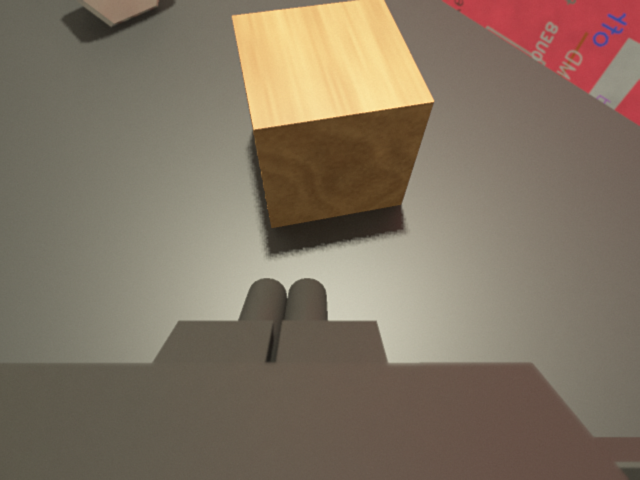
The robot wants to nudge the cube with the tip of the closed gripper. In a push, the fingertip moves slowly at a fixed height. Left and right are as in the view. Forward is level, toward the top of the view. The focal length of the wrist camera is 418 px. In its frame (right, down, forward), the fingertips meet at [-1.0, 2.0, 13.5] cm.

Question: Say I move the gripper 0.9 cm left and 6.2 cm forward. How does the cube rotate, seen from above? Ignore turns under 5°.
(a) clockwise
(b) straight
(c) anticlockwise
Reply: a

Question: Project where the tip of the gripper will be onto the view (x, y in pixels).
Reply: [270, 153]

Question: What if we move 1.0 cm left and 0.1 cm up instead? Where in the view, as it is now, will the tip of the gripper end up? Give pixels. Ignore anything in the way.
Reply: [256, 299]

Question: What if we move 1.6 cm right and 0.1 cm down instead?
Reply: [337, 301]

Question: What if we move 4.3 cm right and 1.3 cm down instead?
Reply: [411, 315]

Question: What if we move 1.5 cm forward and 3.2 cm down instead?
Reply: [294, 294]

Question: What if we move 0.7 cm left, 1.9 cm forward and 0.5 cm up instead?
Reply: [267, 241]

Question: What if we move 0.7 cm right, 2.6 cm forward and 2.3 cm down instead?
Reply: [312, 261]

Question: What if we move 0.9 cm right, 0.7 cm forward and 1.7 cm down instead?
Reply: [317, 299]
